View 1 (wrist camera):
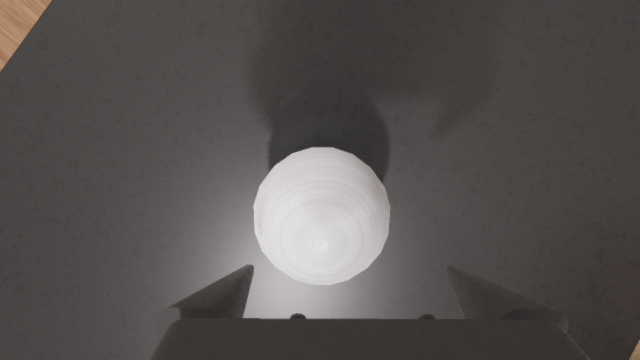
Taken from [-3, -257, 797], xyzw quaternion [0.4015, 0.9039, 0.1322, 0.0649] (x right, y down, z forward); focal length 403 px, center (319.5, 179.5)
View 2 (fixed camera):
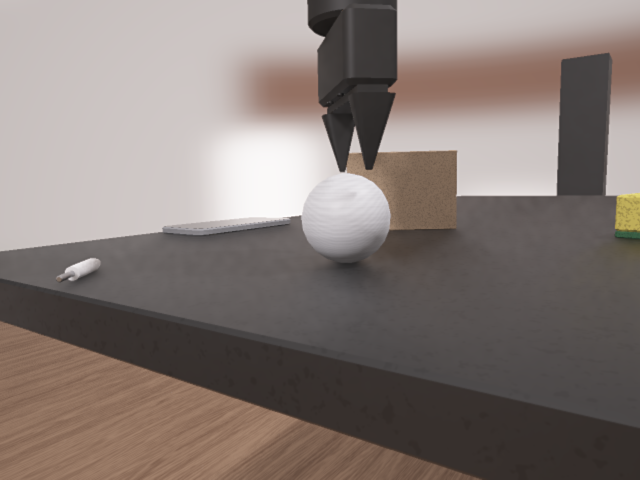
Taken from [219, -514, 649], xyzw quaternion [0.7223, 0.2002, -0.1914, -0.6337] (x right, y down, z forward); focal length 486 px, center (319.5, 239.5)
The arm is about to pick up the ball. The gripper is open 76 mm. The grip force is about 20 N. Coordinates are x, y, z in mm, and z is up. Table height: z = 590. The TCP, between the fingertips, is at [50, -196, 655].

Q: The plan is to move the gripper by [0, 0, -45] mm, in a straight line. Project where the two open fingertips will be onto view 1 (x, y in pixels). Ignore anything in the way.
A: [268, 223] and [420, 223]

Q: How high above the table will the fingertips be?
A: 19 mm

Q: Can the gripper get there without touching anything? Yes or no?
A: No

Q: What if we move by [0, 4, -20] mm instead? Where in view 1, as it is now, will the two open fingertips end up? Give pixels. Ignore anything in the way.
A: [268, 251] and [439, 251]

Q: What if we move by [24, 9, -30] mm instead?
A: [248, 281] and [405, 281]

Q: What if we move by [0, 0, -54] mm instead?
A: [271, 216] and [416, 216]

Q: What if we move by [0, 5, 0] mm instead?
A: [262, 275] and [454, 276]

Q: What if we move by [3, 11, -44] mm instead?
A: [281, 241] and [431, 242]

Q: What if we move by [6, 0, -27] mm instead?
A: [254, 249] and [419, 249]

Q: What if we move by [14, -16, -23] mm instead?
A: [215, 242] and [384, 243]
